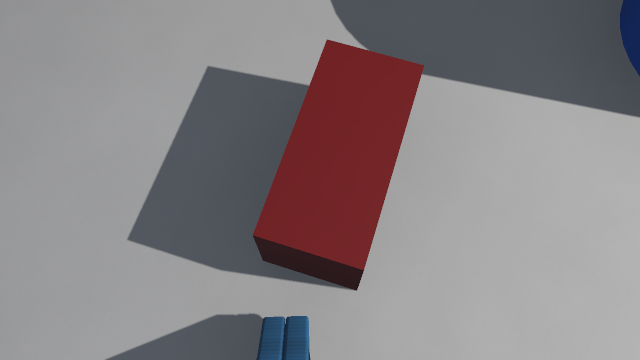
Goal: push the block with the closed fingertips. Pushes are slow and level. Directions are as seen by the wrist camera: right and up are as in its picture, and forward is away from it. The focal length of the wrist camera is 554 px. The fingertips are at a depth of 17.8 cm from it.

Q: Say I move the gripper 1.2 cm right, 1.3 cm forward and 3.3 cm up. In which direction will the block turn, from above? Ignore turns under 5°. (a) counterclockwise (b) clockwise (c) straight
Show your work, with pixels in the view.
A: The push goes from (286, 339) to (322, 231).
In the view, it goes mostly up.
The center of mass is at (341, 165). Projected to the push's height, it's at (340, 175).
The push's line passes through the center of mass.
Pushing up, through the center of mass, slides it with almost no turn.
Answer: c
